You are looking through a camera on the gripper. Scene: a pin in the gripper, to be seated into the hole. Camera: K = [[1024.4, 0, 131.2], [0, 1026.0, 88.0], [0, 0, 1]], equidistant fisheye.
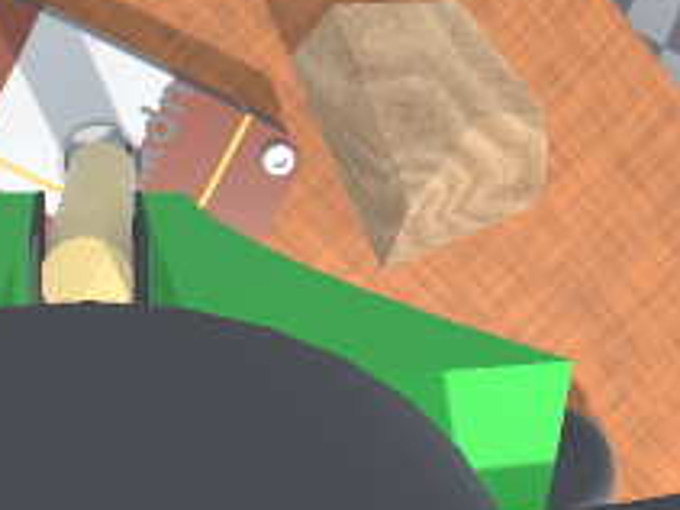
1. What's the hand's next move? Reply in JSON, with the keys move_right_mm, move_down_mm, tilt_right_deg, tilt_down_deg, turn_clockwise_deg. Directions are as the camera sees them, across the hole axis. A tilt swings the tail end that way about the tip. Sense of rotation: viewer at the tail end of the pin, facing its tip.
{"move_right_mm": -0.4, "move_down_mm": -0.4, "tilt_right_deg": 3, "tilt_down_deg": -1, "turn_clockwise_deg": 0}
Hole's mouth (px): [99, 161]
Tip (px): [102, 174]
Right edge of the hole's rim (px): [135, 161]
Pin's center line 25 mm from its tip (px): [96, 214]
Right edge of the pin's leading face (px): [136, 174]
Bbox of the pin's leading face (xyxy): [67, 141, 136, 207]
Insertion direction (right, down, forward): [-0.04, -0.18, 0.98]
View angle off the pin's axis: 16 degrees
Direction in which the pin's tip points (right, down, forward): [0.01, -0.20, 0.98]

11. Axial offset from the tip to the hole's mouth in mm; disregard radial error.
Hard to tell from nearly end-on: about 2 to 24 mm. A look from the side would settle it.
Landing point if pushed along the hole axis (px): [101, 163]
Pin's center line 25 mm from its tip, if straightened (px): [103, 212]
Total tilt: 3 degrees
